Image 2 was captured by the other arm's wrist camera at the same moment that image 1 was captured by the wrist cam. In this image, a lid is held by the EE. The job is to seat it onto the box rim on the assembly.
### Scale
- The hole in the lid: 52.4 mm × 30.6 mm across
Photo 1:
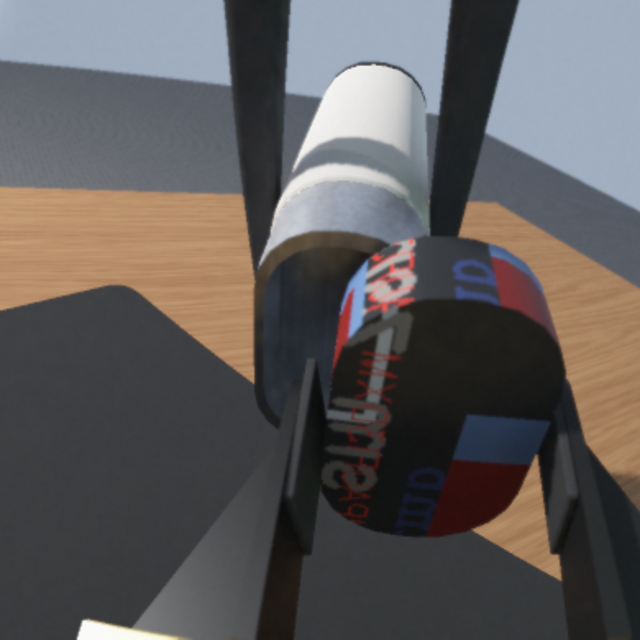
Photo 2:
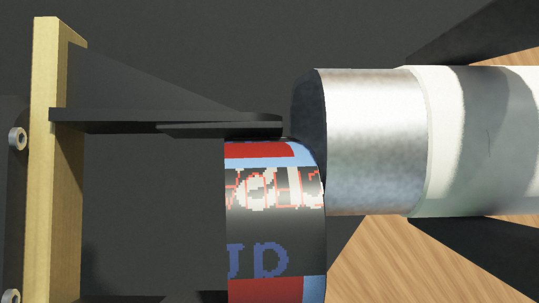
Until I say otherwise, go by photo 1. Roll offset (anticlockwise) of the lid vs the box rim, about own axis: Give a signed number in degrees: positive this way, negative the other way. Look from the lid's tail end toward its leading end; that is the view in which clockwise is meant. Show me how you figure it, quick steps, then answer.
Across its leading end, its midline runs from [334, 357] to [523, 380]
Matched to the box rim, that would run from [334, 360] to [524, 377]
So it's rolled about 2° clockwise
Answer: -2
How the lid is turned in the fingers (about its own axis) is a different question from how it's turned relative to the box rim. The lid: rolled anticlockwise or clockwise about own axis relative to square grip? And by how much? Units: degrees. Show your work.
Across its leading end, its midline runs from [334, 357] to [523, 380]
Square in the fingers, that would run from [334, 371] to [527, 366]
So it's rolled about 11° clockwise
Answer: clockwise, 11 degrees
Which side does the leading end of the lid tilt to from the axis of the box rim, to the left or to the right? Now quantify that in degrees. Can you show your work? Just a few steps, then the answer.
Leading end at [431, 370]
10 mm back along its center line: [433, 408]
If it were straight, that would be at [432, 408]
The difference has a component of 0.9 px to the right
At about 5.84 px/mm, that's 0.9 / 5.84 = 0.2 mm
Its tail end leans asin(0.2 / 10) = 1° that way, so its leading end points to the left
Answer: left, 1 degree
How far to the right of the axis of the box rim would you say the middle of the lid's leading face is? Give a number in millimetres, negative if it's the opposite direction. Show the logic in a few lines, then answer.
Leading end at [431, 370], box rim at [335, 354]
Gap along the axis ≈ 0.5 mm
Pushed straight on, it lands at [431, 368]
Its miss has a component of 96.9 px to the right
Scale that way ≈ 5.5 px/mm
Offset = 96.9 / 5.5 = 17.6 mm
Answer: 17.6
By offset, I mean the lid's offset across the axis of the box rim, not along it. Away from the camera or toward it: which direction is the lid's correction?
Toward the camera.
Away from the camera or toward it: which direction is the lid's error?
Away from the camera.
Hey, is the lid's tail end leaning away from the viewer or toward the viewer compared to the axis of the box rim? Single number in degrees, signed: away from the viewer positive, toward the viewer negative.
0
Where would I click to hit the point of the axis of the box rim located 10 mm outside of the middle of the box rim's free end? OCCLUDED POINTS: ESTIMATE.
[329, 392]
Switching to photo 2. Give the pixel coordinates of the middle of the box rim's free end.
[303, 140]
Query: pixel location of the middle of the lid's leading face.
[301, 215]
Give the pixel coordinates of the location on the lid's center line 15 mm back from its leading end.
[237, 218]
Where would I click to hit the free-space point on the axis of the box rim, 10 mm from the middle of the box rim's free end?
[260, 140]
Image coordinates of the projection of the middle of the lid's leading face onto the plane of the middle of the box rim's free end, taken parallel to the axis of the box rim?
[303, 215]
